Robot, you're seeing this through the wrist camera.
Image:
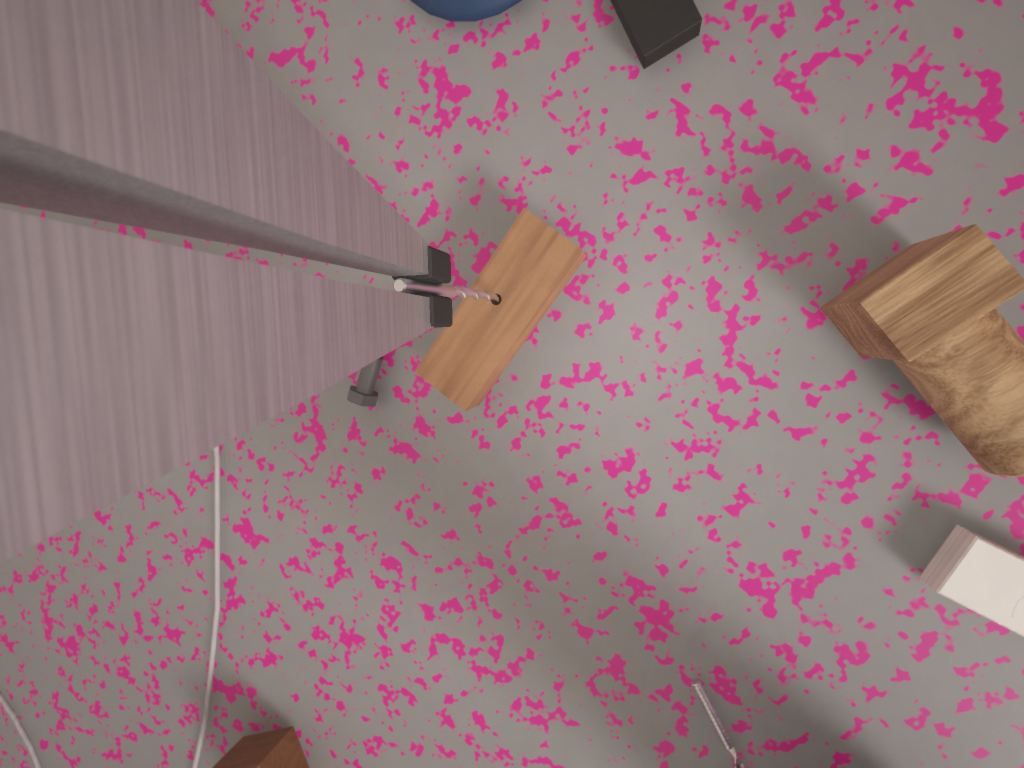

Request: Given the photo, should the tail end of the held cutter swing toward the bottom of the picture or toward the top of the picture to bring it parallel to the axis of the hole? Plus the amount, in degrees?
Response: up, 2°
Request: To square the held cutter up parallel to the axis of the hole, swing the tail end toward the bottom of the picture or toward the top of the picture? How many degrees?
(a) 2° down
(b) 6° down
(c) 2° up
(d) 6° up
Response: c
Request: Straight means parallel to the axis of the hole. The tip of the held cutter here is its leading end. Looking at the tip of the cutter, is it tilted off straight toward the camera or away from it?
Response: Toward
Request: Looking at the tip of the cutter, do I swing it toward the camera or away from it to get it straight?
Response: Away
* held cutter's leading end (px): (495, 297)
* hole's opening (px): (496, 299)
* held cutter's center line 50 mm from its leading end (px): (428, 289)
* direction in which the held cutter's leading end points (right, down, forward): [0.36, -0.11, 0.93]
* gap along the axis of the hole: 1.3 mm
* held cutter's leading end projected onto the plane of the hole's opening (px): (496, 297)
